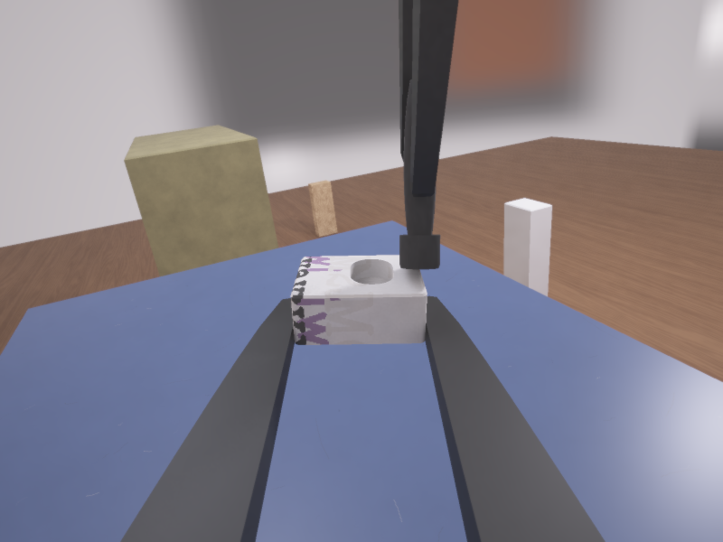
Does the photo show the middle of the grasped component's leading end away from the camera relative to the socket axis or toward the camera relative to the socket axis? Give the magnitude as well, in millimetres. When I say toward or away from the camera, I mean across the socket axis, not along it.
Toward, 2.8 mm
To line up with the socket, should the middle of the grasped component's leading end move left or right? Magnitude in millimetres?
Left, 14.9 mm
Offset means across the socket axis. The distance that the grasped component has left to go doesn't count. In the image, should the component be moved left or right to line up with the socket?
Left
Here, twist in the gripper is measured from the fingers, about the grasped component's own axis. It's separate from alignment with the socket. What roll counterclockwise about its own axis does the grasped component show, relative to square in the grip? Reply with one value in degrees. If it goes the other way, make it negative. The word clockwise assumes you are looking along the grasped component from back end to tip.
-10.3
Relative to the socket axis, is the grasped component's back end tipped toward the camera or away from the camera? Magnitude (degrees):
Away, 18.0 degrees
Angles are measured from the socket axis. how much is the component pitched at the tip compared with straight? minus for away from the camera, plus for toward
+18.0°
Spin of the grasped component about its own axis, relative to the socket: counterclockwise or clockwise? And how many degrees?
Clockwise, 10.1 degrees
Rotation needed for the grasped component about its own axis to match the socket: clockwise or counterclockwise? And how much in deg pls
Counterclockwise, 10.1 degrees
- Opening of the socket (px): (371, 270)
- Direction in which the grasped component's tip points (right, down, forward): [0.01, 1.00, 0.09]
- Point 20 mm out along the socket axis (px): (371, 209)
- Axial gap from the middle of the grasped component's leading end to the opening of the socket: 2.8 mm
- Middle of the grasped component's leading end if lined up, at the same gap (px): (371, 262)
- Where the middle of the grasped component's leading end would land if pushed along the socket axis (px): (419, 275)
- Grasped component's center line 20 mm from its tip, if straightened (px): (422, 202)
